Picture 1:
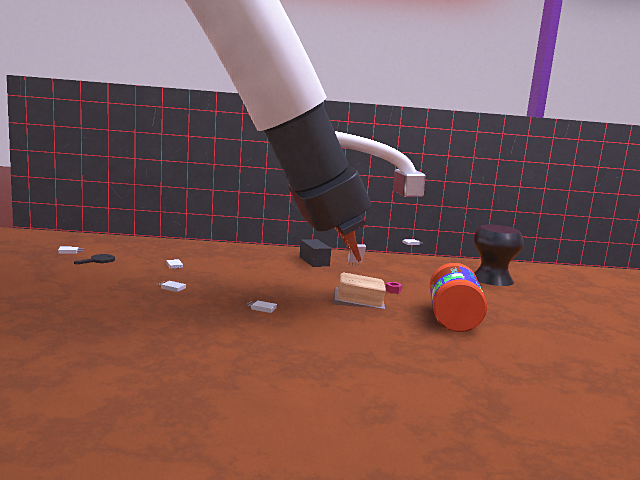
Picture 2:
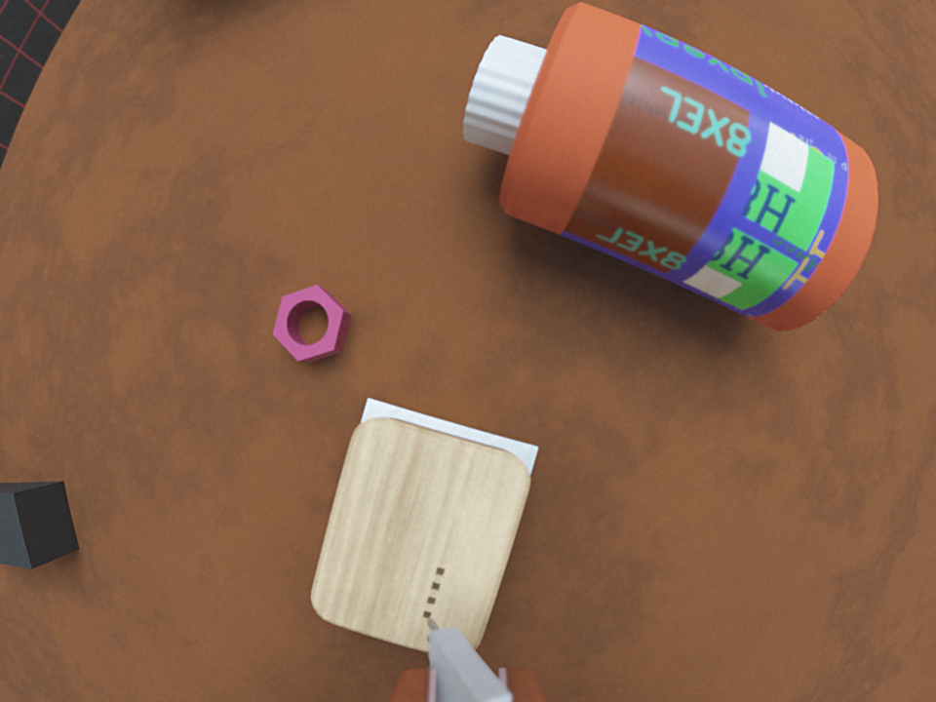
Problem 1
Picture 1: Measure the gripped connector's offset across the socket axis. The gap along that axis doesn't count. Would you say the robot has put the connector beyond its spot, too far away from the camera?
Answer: No
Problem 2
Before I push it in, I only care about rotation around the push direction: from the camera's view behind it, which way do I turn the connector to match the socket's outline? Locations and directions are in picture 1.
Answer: Clockwise
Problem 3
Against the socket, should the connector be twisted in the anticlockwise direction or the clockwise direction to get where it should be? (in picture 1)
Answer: clockwise
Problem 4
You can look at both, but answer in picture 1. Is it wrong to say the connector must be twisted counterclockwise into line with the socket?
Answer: Yes
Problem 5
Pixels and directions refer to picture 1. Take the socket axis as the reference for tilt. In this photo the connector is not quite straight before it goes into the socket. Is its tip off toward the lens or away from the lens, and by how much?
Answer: Away from the lens, 21°
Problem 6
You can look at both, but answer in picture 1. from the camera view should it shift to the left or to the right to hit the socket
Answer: to the right
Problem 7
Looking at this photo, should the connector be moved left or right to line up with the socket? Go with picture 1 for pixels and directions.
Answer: It should be moved right.
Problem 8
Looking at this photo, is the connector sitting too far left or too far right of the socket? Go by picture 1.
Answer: It's sitting too far left.
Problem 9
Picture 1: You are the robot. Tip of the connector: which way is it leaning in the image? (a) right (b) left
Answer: b
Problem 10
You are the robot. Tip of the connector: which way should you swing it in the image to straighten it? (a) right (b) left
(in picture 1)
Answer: a
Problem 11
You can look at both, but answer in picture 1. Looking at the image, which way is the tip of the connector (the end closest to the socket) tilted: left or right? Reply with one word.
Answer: left
